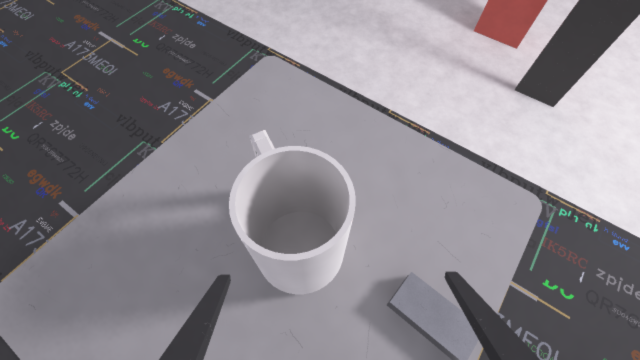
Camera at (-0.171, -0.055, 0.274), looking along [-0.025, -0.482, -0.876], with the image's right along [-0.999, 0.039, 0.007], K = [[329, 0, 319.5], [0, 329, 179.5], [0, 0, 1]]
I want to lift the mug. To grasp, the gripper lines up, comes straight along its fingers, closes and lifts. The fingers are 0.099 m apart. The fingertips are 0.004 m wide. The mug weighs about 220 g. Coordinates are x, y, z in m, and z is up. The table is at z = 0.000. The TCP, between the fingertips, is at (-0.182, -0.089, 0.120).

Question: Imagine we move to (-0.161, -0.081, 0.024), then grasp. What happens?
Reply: The fingers miss it, and close on air.

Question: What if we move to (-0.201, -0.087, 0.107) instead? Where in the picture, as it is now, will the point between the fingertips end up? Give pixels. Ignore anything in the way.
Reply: (374, 284)

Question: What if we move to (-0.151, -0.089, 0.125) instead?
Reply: (269, 276)

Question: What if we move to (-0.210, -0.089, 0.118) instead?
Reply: (396, 274)

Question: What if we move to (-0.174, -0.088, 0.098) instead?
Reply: (319, 288)

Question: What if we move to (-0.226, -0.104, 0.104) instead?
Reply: (418, 250)

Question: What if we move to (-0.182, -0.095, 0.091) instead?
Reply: (334, 277)

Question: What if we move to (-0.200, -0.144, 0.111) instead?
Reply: (362, 180)

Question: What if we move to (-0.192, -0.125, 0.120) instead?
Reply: (352, 205)
